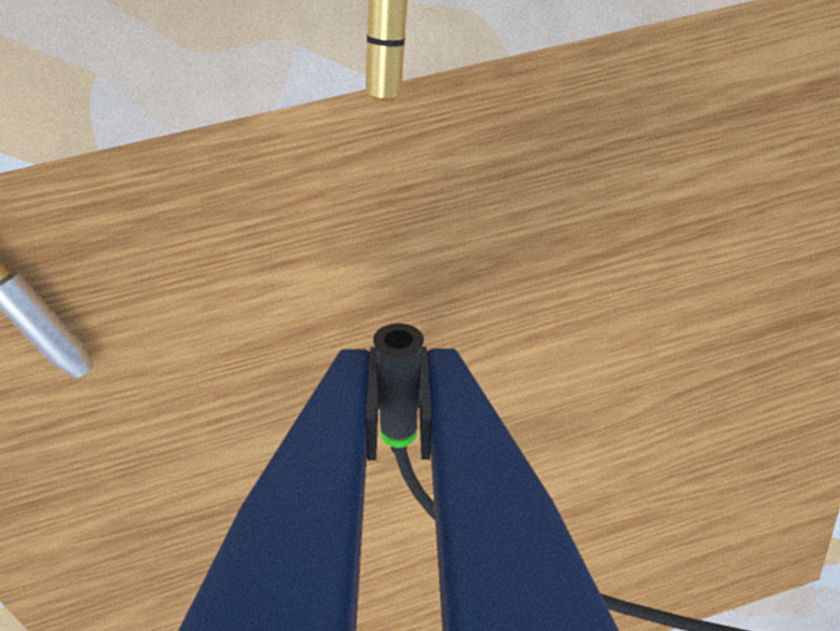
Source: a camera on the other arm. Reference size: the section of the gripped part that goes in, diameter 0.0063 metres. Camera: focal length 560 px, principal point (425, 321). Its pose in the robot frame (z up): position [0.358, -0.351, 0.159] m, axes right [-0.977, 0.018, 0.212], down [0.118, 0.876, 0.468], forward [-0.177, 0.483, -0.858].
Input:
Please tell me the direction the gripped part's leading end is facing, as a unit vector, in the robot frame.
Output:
[0.08, 0.98, -0.17]
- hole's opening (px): (398, 339)
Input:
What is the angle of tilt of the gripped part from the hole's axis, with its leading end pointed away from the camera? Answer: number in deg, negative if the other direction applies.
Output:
-1
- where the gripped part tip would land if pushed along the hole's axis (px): (387, 343)
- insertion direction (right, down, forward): [-0.03, 0.78, 0.62]
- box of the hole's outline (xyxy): [383, 330, 413, 348]
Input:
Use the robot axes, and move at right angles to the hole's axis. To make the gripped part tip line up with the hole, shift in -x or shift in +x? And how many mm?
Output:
-x, 2.8 mm
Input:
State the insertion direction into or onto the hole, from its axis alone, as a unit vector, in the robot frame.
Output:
[0.01, 0.98, -0.18]
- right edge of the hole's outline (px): (413, 339)
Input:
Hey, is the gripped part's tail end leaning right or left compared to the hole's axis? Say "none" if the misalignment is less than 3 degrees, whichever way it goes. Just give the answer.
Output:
right
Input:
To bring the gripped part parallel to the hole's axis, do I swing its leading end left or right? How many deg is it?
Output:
right, 4 degrees
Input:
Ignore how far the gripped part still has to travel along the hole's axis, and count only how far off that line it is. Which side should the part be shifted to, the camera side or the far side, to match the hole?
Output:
The far side, 1.4 mm.
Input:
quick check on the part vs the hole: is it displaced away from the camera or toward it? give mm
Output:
toward the camera, 1.4 mm
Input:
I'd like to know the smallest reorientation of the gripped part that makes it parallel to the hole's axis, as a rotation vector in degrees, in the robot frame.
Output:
[0, 1, 4]
